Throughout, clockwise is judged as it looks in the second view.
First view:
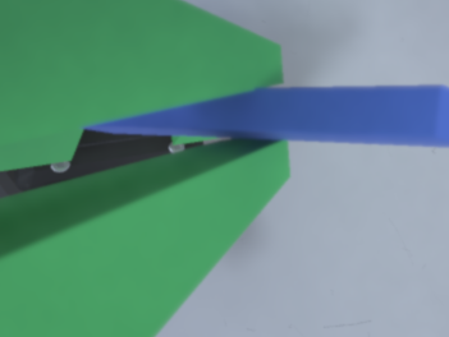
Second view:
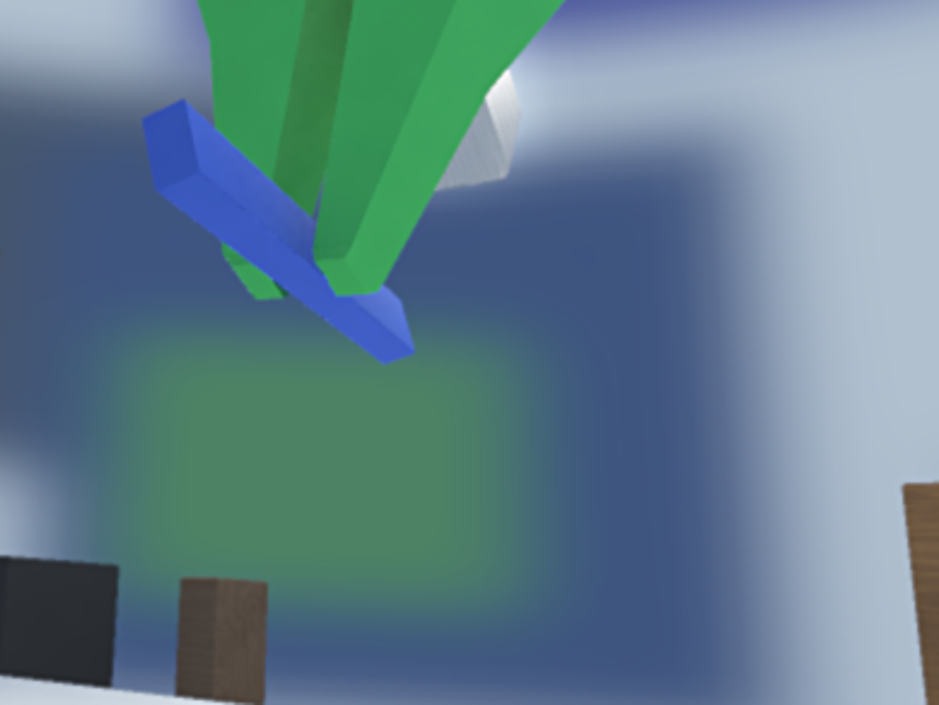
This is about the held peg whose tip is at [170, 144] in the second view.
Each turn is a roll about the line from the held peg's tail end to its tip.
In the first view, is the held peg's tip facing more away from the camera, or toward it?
Away
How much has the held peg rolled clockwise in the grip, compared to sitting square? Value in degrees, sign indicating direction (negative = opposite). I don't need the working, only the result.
-19
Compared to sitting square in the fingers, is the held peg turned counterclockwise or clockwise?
Counterclockwise
